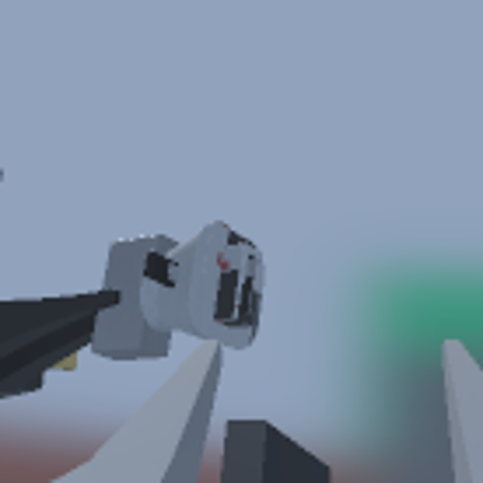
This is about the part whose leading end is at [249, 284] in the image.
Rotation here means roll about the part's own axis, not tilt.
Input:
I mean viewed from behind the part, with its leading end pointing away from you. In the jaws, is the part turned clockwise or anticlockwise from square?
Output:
Anticlockwise

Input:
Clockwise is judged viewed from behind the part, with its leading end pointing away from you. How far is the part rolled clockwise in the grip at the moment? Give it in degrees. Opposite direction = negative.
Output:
-10

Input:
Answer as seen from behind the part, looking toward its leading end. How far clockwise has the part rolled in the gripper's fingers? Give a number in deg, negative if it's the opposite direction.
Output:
-10

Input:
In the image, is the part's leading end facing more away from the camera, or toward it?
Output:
Toward
